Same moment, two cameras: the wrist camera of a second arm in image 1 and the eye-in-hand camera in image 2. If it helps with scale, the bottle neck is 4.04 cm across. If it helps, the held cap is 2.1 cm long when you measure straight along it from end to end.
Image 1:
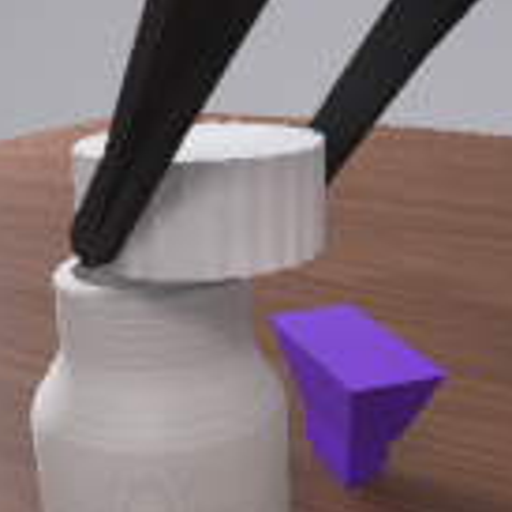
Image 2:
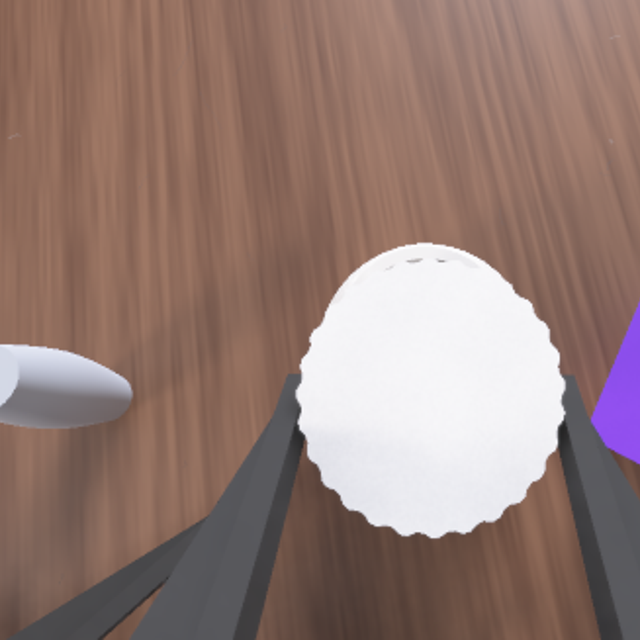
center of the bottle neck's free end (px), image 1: (150, 265)
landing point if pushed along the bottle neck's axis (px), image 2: (431, 398)
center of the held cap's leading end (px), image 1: (201, 244)
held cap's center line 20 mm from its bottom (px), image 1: (198, 143)
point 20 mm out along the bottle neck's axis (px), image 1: (145, 169)
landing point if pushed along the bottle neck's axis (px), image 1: (202, 276)
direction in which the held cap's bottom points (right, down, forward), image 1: [0.00, 0.94, 0.33]
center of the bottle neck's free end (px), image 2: (424, 331)

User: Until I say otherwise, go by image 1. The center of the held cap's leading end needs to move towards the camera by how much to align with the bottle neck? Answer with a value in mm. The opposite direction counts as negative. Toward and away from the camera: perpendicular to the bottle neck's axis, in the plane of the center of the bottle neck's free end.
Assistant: -9.6
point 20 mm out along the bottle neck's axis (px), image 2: (423, 316)
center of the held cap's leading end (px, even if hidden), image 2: (431, 396)

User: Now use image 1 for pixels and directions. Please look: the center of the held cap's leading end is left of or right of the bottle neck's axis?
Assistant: right

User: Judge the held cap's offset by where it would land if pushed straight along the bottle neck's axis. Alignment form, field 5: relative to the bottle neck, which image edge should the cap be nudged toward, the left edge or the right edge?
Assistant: Left edge
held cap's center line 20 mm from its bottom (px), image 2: (431, 389)

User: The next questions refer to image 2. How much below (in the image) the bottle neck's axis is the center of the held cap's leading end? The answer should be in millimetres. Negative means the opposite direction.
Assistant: +14.2

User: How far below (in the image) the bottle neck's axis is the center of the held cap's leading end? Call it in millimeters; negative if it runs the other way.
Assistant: +14.2
